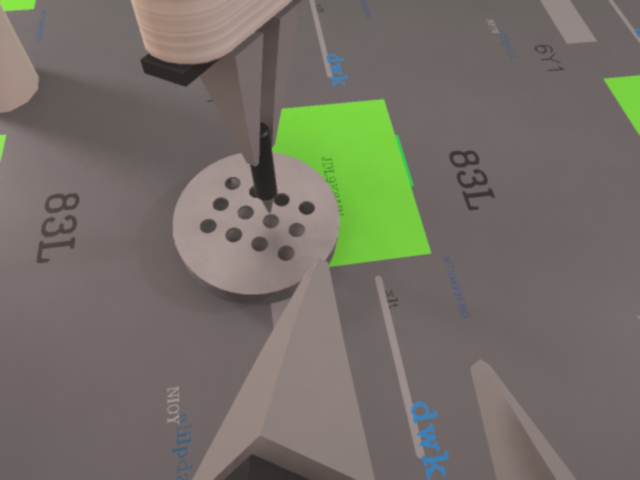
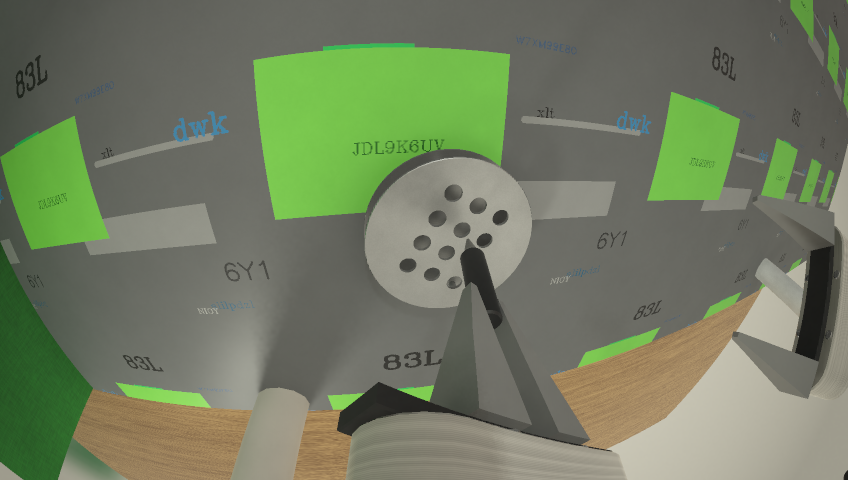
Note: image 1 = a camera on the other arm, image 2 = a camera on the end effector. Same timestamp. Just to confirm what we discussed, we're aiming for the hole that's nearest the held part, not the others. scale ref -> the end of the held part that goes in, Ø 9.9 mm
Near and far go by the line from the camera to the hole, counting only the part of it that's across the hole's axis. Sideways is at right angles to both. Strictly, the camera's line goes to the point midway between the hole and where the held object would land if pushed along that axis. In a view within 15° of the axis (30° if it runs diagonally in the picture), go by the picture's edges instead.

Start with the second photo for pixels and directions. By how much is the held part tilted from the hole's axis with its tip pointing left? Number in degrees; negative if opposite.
-9

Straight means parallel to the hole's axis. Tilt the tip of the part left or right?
Left

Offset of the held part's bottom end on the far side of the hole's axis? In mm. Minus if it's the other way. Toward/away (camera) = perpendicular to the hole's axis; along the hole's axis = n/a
0.3
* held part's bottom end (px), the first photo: [269, 212]
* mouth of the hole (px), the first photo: [271, 221]
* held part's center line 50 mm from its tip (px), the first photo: [259, 151]
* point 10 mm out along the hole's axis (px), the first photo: [269, 212]
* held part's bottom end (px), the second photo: [468, 240]
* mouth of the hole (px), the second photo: [462, 230]
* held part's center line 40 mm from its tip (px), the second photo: [478, 284]
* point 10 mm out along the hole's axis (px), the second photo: [466, 238]
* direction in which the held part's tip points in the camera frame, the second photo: [-0.02, -0.53, 0.85]
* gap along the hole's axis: 11.6 mm
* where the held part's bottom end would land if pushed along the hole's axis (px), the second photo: [462, 230]
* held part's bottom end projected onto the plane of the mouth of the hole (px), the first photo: [270, 221]

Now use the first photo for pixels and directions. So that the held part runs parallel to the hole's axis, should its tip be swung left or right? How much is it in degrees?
left, 1°
